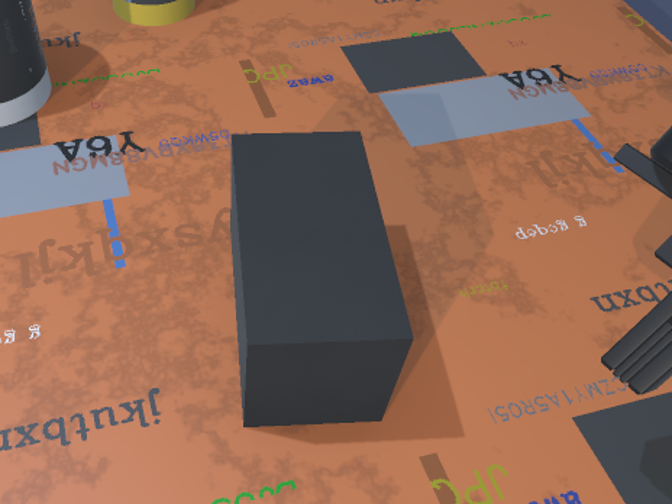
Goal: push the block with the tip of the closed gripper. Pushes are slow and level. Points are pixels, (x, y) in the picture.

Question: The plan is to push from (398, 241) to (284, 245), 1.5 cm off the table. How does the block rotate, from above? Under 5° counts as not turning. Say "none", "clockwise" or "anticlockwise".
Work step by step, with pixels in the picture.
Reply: In the picture, it goes mostly left.
The center of mass is at (304, 273). Projected to the push's height, it's at (300, 296).
The push's line passes above the center of mass.
Pushing left, above the center of mass, turns it counterclockwise.
Answer: anticlockwise
